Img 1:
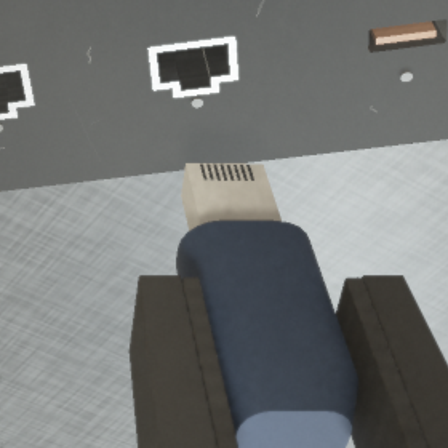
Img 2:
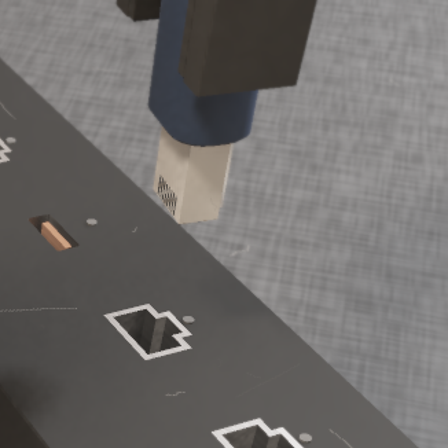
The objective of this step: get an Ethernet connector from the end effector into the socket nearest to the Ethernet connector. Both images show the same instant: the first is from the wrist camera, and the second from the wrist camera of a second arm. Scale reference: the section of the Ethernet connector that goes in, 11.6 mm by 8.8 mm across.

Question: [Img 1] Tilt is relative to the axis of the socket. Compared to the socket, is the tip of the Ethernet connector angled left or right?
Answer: Left.
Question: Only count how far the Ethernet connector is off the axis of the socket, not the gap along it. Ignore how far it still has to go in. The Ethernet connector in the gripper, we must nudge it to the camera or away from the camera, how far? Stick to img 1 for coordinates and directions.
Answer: To the camera, 3.0 mm.
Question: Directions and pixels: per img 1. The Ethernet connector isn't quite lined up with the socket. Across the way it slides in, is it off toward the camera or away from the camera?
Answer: away
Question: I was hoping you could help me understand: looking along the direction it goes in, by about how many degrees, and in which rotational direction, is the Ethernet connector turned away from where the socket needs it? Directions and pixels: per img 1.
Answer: 11° clockwise
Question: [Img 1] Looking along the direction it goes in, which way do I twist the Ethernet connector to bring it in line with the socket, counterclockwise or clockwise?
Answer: Twist it 11° counterclockwise.
